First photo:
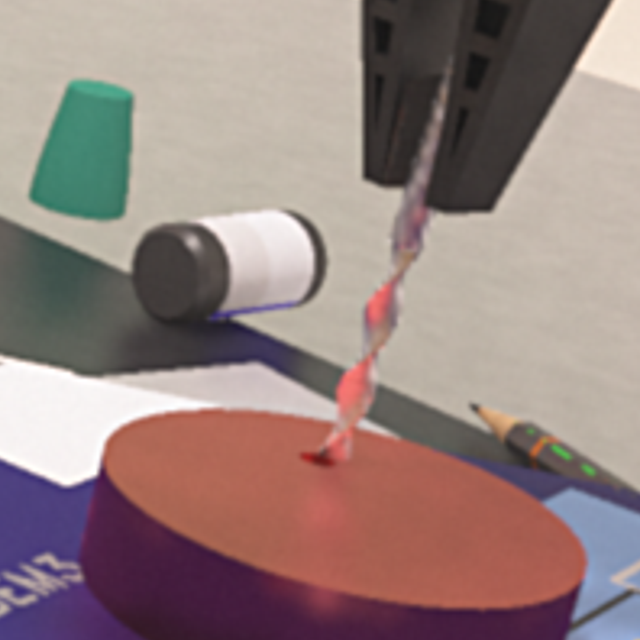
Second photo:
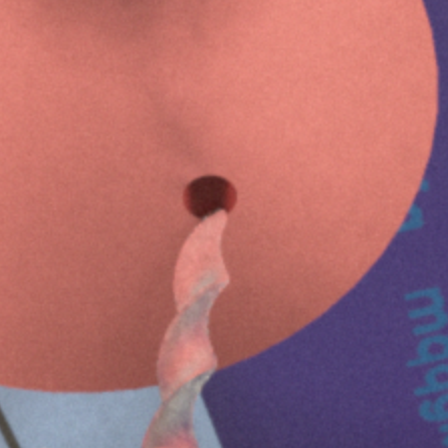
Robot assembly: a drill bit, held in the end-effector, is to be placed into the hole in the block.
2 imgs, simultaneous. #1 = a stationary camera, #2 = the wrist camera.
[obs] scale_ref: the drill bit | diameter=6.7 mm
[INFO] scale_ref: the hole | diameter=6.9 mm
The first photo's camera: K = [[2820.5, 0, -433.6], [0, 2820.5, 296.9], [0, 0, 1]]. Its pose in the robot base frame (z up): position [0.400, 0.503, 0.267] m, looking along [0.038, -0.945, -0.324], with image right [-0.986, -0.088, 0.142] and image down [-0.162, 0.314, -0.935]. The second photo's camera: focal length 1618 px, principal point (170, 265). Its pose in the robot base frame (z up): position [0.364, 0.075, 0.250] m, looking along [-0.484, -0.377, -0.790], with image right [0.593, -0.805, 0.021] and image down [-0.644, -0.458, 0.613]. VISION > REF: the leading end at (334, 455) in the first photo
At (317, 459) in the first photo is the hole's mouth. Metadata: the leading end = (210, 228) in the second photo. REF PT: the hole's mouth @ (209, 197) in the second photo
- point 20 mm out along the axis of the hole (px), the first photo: (341, 360)
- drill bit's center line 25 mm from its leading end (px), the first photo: (373, 340)
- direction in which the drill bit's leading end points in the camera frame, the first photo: [-0.17, 0.88, 0.45]
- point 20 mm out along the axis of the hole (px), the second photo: (217, 298)
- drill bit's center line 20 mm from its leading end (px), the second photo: (194, 323)
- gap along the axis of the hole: 0.4 mm
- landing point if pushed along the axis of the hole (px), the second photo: (210, 226)
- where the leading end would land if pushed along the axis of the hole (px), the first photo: (333, 457)
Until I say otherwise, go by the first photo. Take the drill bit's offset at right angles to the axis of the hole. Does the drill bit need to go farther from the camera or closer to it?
Closer to the camera, by 3.6 mm.
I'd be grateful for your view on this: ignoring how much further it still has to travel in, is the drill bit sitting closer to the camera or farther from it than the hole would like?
farther
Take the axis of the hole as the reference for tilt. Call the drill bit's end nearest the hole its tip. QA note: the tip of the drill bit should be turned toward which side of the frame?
Right
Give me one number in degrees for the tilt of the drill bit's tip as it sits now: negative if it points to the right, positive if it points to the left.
+4°
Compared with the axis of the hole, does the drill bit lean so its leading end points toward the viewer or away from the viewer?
away
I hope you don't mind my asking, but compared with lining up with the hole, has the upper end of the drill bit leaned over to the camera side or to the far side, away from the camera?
Camera side
